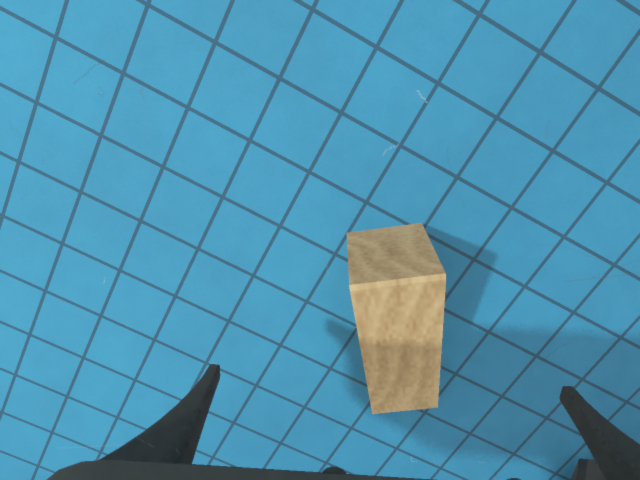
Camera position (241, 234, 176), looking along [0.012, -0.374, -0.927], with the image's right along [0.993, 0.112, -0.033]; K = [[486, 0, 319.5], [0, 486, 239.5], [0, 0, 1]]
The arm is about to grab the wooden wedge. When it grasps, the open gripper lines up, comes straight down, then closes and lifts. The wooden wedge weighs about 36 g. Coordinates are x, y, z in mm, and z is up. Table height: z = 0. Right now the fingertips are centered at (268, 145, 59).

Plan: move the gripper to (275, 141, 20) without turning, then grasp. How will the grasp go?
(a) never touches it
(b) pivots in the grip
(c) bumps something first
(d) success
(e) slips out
d

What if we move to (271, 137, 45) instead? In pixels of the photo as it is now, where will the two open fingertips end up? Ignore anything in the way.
(237, 363) and (544, 382)
